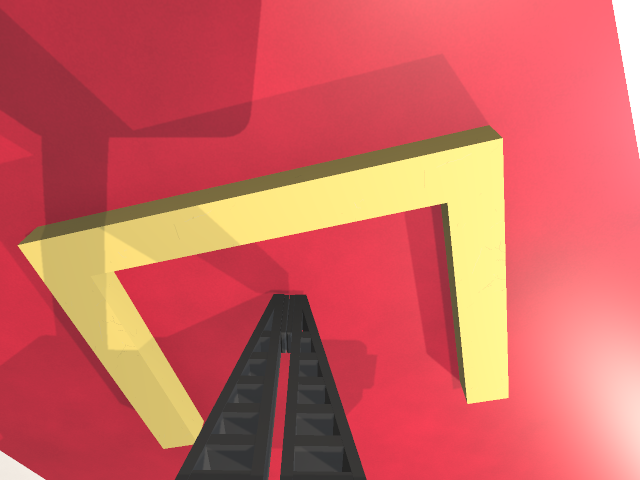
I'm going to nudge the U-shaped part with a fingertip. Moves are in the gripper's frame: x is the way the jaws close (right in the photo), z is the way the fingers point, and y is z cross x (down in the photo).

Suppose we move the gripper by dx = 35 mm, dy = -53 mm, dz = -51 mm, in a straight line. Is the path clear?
Yes.

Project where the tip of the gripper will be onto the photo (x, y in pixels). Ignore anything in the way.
(424, 274)
